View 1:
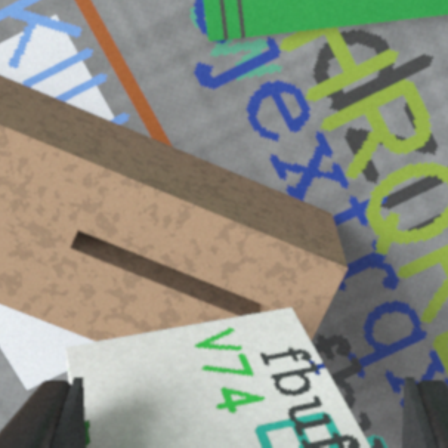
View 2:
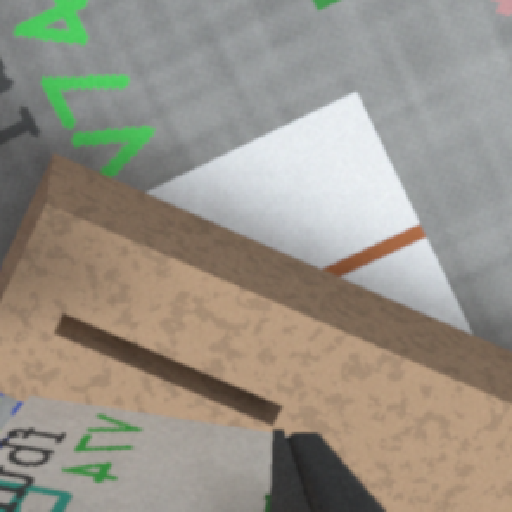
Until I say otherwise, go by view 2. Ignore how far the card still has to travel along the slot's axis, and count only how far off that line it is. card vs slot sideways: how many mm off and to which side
1.8 mm, left
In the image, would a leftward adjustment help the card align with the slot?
No
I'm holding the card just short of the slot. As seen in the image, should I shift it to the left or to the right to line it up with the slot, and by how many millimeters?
To the right, 1.8 mm
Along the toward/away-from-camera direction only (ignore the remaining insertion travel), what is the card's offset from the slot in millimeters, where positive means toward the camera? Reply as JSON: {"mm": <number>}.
{"mm": 0.9}
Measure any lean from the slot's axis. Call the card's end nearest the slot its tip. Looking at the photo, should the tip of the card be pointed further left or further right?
It should be pointed further left.
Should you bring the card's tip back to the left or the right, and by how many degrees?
The left, 14.9°
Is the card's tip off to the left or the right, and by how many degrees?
The right, 14.9°
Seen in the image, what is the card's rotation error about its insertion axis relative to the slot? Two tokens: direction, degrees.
anticlockwise 24.1
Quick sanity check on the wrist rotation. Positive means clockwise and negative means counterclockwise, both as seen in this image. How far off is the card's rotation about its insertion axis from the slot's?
-24.1°
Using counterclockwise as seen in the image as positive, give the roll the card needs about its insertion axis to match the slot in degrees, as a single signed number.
-24.1
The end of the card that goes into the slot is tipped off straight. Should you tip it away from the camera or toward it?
toward
